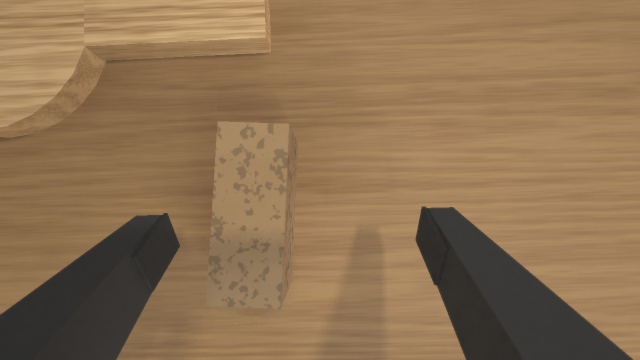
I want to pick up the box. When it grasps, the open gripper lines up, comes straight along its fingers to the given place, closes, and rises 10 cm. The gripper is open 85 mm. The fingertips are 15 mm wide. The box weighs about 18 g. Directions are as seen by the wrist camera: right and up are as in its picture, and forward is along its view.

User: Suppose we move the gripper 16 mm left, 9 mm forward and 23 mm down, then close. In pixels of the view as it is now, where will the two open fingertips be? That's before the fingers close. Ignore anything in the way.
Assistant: [144, 286] and [366, 280]

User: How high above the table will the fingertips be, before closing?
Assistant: 35 mm

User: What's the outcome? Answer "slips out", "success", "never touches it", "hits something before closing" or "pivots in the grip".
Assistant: success
